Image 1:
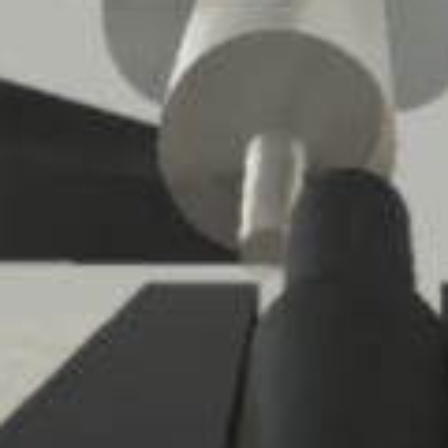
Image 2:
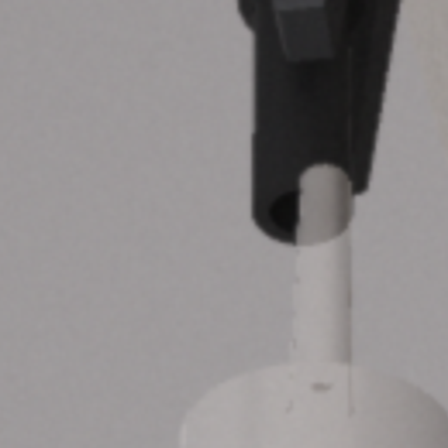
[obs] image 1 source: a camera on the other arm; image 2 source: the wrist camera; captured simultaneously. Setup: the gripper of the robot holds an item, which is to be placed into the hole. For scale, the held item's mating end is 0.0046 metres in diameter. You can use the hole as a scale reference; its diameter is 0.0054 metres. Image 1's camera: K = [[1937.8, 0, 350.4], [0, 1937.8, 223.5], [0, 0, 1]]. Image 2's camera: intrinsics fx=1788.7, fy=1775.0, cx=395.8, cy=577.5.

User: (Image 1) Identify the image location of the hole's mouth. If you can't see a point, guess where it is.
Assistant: [350, 226]

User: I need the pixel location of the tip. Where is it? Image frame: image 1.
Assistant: [266, 253]

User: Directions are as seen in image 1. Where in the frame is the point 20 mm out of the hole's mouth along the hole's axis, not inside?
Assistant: [350, 145]

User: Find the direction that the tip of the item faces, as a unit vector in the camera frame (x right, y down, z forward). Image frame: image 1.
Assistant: [0.01, 0.33, -0.94]

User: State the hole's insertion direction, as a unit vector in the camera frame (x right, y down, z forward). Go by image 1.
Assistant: [0.00, 0.31, -0.95]

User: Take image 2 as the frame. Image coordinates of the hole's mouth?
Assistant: [302, 212]

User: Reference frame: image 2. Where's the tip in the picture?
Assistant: [325, 181]

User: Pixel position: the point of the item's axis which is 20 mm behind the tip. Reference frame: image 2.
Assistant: [320, 389]

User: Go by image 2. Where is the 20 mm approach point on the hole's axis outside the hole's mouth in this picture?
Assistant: [303, 413]

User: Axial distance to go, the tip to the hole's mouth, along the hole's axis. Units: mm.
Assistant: 2.3 mm

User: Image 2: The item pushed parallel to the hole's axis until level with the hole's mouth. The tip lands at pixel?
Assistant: [324, 159]

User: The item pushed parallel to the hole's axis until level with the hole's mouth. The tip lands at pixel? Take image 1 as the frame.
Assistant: [265, 263]

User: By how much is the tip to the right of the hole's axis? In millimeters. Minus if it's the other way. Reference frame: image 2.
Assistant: 1.8

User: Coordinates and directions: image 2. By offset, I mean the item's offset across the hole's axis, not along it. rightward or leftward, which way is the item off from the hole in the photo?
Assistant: rightward

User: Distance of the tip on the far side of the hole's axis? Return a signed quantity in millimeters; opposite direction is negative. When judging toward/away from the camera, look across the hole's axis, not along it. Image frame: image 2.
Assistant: -6.1

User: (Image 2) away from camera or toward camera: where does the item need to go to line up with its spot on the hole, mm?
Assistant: away from camera, 6.1 mm

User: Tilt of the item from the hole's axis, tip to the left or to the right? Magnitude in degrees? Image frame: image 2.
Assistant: Right, 2°
